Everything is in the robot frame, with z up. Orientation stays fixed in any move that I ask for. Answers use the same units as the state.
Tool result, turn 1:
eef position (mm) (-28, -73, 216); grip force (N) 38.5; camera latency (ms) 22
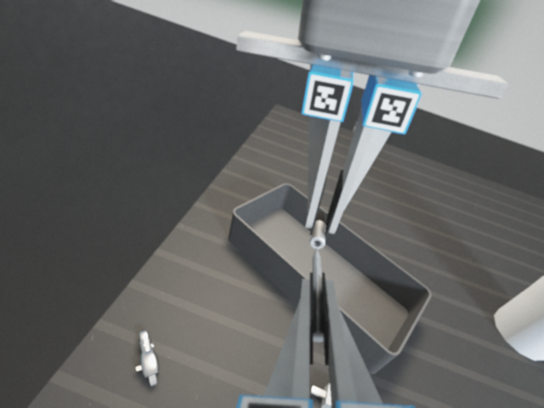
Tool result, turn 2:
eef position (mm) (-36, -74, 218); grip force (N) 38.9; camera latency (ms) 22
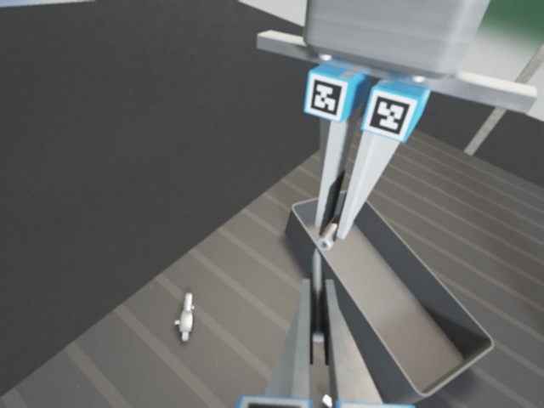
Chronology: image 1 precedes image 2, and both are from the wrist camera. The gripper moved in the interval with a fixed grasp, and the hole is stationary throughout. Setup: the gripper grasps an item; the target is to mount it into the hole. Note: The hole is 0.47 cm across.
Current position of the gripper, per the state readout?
(-36, -74, 218)
